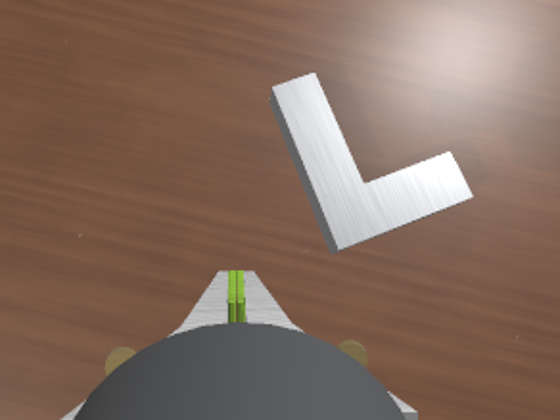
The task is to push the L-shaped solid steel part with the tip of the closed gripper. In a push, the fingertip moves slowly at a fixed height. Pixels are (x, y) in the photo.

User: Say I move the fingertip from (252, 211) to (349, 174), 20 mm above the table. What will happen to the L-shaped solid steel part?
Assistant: It slides along with almost no turn.
